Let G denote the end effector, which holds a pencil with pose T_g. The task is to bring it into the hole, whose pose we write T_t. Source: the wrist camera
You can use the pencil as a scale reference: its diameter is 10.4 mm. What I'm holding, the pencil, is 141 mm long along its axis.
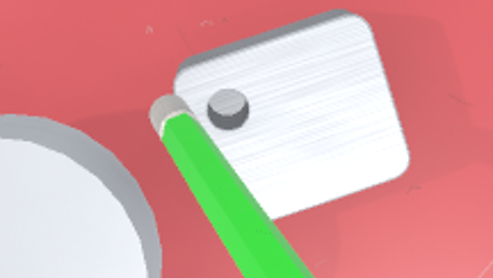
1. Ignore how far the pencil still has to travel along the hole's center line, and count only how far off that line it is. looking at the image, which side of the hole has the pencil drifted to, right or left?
left
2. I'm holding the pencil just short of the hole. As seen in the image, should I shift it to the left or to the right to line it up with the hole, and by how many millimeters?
To the right, 15 mm
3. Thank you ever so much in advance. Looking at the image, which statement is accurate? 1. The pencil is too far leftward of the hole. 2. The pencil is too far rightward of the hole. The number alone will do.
1
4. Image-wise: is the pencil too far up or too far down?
Too far up
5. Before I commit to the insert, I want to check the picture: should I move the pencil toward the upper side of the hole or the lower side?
Move it toward the lower side in the picture.
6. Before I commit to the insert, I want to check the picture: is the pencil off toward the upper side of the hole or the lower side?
It's off toward the upper side in the picture.
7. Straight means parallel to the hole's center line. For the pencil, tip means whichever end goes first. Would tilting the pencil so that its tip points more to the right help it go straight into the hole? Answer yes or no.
yes
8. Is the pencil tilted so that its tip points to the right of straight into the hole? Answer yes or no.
no
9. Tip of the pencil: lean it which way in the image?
Right
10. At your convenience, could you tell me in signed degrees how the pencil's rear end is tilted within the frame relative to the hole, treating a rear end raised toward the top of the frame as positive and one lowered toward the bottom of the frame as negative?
-10.3°
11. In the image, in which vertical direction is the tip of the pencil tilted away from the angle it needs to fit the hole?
Up
